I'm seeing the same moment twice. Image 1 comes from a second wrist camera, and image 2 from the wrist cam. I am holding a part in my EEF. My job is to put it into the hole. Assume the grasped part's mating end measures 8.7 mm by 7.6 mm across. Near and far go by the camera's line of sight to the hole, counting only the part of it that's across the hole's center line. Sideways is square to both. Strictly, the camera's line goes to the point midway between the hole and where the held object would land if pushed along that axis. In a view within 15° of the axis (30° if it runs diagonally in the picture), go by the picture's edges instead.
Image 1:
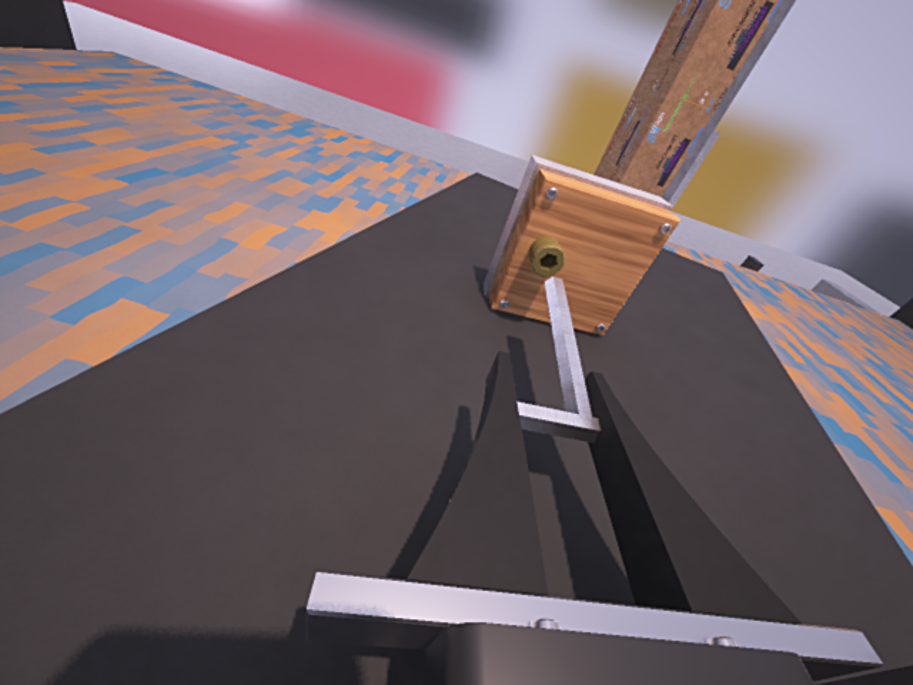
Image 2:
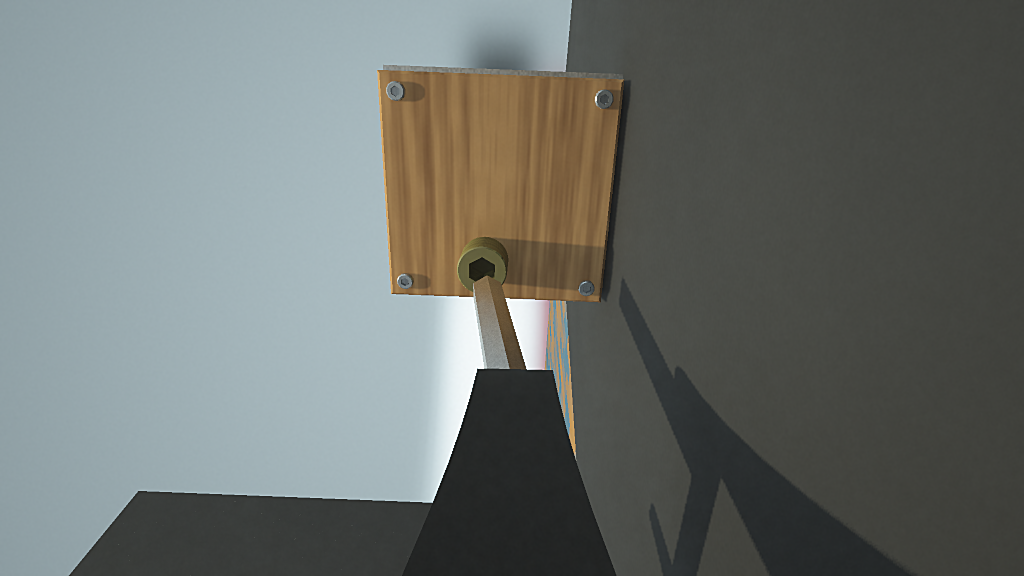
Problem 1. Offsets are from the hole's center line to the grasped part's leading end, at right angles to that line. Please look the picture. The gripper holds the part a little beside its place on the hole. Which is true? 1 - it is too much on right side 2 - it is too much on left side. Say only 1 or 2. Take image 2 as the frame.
1

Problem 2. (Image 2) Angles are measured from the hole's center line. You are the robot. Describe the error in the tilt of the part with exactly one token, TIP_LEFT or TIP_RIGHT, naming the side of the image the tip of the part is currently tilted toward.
TIP_LEFT

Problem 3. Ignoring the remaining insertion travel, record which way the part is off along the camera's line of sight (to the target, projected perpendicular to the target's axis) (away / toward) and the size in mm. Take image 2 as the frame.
Toward, 0.8 mm
